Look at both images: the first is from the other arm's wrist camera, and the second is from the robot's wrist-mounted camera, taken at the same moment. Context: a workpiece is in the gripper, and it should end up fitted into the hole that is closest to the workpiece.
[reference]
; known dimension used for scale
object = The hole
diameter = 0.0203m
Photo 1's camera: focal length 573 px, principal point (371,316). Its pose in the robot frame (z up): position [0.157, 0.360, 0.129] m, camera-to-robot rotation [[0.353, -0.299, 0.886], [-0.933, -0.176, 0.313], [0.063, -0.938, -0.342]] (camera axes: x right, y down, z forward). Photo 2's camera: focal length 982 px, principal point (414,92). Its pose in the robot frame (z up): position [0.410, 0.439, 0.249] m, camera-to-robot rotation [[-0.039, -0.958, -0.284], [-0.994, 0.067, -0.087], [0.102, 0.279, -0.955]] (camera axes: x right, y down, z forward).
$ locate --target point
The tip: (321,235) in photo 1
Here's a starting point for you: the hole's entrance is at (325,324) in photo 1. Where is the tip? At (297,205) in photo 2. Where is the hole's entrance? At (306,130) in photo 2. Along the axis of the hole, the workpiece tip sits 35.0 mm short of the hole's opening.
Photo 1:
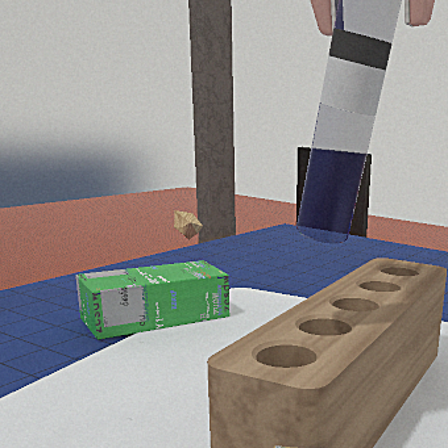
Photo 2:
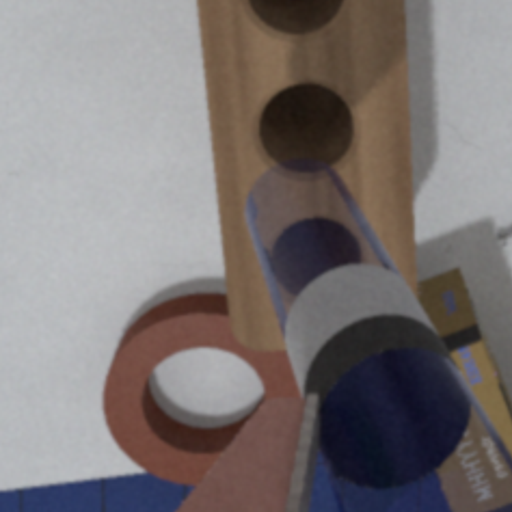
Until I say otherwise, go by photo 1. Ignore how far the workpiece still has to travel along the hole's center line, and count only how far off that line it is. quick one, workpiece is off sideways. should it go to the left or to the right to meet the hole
to the right
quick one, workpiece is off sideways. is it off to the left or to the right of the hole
to the left
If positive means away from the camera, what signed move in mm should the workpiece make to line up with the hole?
+1.5 mm
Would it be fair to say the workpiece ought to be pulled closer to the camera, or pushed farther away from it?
pushed
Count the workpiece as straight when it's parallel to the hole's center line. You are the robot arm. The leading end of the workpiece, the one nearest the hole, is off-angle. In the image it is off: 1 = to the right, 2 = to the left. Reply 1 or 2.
2
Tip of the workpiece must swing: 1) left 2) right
2
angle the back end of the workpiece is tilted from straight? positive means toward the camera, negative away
+5.0°
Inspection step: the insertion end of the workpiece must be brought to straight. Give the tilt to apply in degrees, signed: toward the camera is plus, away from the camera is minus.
5.0°
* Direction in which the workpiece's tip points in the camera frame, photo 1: [-0.23, 0.89, 0.40]
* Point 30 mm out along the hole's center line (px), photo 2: (306,182)
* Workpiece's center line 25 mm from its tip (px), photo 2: (325,266)
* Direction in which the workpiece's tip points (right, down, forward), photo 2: [-0.28, -0.27, 0.92]
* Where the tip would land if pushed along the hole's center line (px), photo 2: (299,142)
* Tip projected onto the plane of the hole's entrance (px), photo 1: (318,325)
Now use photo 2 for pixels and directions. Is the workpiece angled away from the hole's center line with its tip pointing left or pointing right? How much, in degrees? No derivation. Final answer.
10.6° left
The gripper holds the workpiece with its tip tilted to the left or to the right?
The tip is tilted to the left.
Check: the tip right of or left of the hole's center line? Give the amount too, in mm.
1.5 mm left
